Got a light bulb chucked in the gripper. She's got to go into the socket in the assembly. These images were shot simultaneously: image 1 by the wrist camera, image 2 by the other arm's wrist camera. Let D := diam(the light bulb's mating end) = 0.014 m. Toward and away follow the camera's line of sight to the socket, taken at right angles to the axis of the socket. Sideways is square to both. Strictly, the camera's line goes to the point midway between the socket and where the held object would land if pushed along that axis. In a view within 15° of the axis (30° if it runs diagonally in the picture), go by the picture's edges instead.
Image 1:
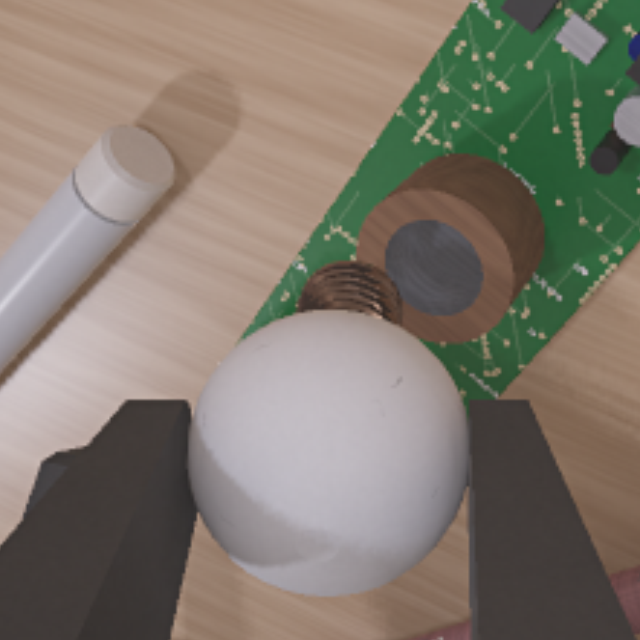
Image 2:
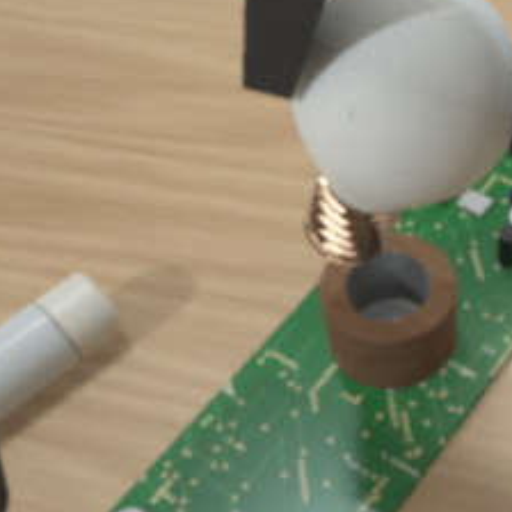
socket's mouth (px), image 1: (433, 268)
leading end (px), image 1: (351, 303)
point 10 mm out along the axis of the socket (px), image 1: (405, 299)
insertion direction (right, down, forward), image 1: [0.36, -0.40, 0.84]
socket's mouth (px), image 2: (387, 285)
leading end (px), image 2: (344, 231)
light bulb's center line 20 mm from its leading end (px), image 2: (380, 149)
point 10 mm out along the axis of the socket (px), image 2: (383, 248)
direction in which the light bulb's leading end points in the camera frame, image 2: [-0.32, 0.52, 0.80]
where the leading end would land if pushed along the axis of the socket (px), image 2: (352, 284)
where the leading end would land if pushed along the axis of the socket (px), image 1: (393, 260)
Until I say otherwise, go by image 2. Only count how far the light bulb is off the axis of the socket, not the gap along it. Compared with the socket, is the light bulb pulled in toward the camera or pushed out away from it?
Pushed out
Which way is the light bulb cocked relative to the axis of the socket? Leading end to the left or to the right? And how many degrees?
left, 20 degrees
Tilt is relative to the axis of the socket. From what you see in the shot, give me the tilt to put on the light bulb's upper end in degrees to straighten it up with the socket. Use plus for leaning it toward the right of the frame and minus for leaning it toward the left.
-20°
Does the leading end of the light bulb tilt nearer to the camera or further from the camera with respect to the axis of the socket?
further
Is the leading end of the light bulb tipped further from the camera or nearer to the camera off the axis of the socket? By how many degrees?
further, 6 degrees
